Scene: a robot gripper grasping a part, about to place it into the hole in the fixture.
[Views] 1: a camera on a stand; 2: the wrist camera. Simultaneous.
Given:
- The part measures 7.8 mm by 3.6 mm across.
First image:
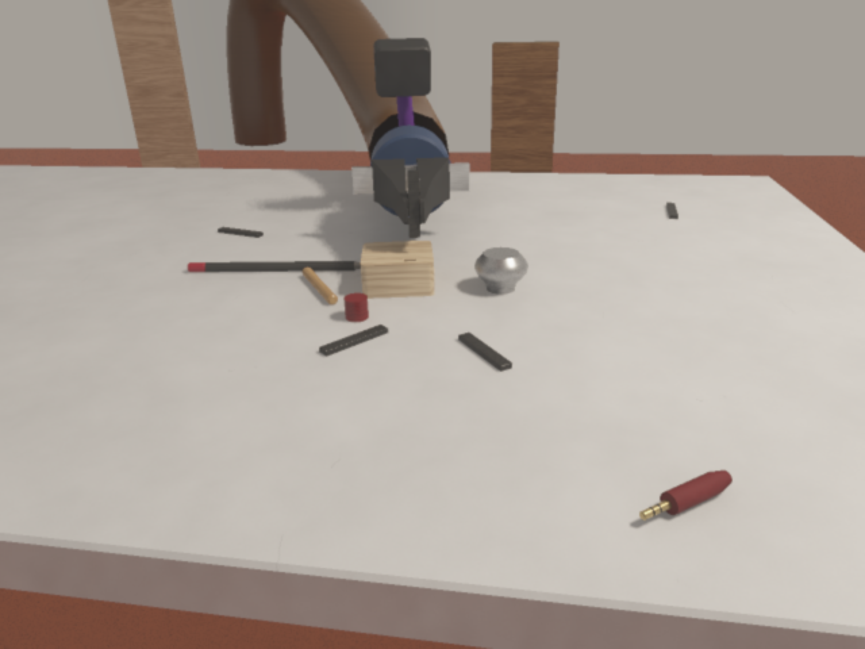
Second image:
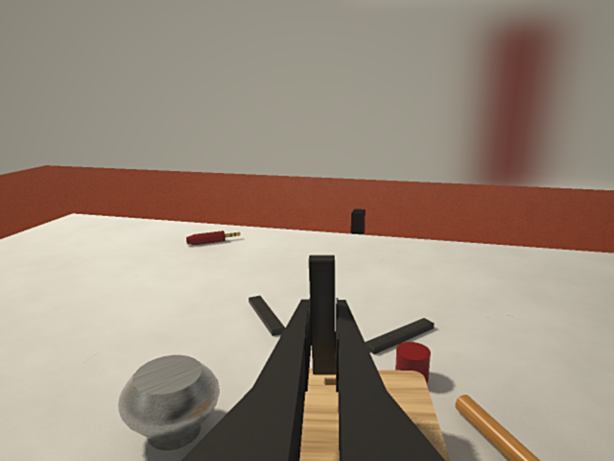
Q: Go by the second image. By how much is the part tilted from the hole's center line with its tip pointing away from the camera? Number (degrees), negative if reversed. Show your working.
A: Tip at [324, 371]
30 mm back along its center line: [322, 298]
If it were straight, that would be at [324, 289]
The difference has a component of 7.0 px nearer to the camera
At about 1.37 px/mm, that's 7.0 / 1.37 = 5.1 mm
Its top leans asin(5.1 / 30) = 10° that way, so its tip points further from the camera
So: 10
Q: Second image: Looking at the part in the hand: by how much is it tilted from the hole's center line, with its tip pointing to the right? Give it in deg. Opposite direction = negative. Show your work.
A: Tip at [324, 371]
30 mm back along its center line: [322, 298]
If it were straight, that would be at [324, 289]
The difference has a component of 1.6 px to the left
At about 3.2 px/mm, that's 1.6 / 3.2 = 0.5 mm
Its top leans asin(0.5 / 30) = 1° that way, so its tip points to the right
So: 1
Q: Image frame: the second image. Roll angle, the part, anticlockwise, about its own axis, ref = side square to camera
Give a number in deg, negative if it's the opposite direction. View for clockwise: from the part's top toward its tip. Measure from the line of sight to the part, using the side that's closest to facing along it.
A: -2
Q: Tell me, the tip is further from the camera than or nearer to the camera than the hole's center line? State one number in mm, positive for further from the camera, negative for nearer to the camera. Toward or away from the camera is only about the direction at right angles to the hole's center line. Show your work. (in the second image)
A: The second image: tip at [324, 371], hole at [336, 381]
The first image: tip at [414, 237], hole at [409, 259]
Let g be the gap along the axis, d the offset away from the second image's camera, and s the offset to the right in the second image
s ≈ -4.2 mm
In the second image it looks 3.0 mm out along the axis: 0.82 g + 0.58 d + 0.01 s = 3.0
In the first image it looks 15.2 mm out along the axis: 0.94 g - 0.34 d = 15.2
Solving: g = 12.0 mm, d = -11.7 mm
So: -11.7
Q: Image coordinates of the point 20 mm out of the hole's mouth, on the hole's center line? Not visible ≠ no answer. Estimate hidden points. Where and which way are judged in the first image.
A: [408, 231]
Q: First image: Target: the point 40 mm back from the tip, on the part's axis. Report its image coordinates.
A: [413, 177]
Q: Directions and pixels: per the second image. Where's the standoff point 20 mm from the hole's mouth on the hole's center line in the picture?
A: [336, 332]
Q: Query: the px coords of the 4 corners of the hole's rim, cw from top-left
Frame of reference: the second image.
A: [325, 377], [346, 378], [347, 384], [324, 384]
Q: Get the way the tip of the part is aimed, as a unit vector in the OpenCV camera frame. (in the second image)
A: [0.03, 0.89, 0.46]
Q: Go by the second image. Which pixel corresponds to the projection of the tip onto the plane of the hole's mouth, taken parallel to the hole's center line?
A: [324, 401]
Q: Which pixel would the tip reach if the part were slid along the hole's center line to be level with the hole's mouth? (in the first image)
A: [415, 253]
